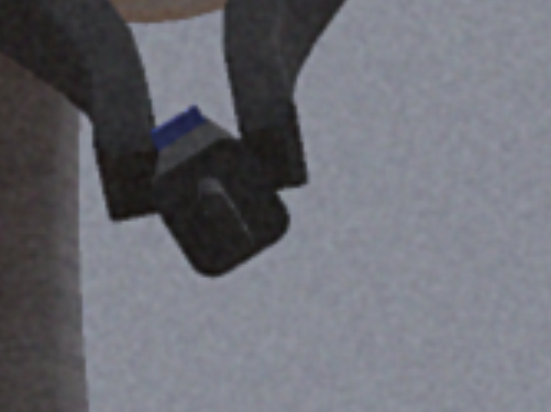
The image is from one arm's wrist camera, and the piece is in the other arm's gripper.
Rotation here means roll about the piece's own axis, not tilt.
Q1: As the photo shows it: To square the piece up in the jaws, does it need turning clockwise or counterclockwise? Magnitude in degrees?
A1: Clockwise, 21°

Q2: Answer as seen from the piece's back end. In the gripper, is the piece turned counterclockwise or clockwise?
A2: Clockwise

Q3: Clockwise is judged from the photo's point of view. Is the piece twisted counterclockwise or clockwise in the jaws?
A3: Counterclockwise

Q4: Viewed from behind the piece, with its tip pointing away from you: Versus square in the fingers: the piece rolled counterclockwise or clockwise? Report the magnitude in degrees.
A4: Clockwise, 21°
